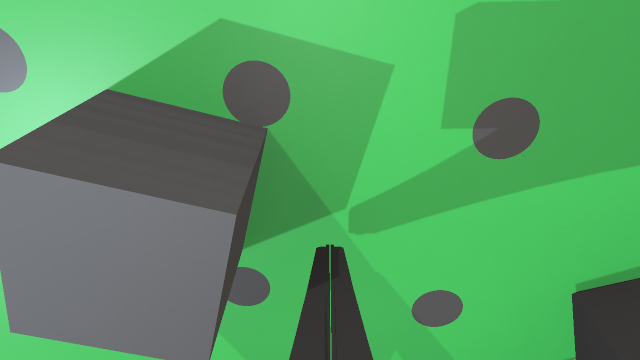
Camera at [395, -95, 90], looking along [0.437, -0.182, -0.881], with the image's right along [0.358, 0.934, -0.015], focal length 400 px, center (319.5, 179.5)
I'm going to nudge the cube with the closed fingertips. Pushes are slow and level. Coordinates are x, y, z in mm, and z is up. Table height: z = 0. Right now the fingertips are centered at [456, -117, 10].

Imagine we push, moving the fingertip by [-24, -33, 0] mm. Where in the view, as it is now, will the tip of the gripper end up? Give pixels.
[168, 221]

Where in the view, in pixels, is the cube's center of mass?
[153, 218]

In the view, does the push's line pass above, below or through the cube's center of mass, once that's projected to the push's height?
Below it

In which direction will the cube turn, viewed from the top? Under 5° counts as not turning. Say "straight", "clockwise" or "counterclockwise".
clockwise

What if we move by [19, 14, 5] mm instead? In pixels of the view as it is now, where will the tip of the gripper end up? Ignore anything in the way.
[406, 311]

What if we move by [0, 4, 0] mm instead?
[346, 252]
